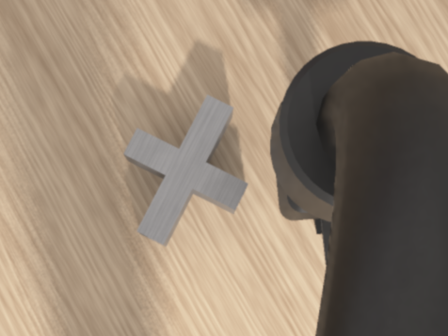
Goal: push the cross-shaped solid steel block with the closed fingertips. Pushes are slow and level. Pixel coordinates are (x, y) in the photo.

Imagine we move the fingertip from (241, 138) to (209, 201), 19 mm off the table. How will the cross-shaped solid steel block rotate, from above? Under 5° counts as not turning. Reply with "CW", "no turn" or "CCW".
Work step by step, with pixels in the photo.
In the photo, it goes mostly down.
The center of mass is at (186, 172).
The push's line passes right of the center of mass.
Pushing down, right of the center of mass, turns it clockwise.
Answer: CW
